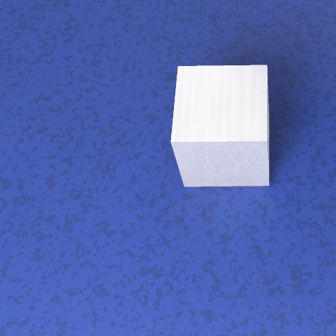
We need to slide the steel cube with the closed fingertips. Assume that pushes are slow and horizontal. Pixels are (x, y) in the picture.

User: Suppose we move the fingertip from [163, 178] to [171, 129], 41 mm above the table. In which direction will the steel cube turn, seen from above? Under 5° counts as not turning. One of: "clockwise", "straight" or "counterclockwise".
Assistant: clockwise
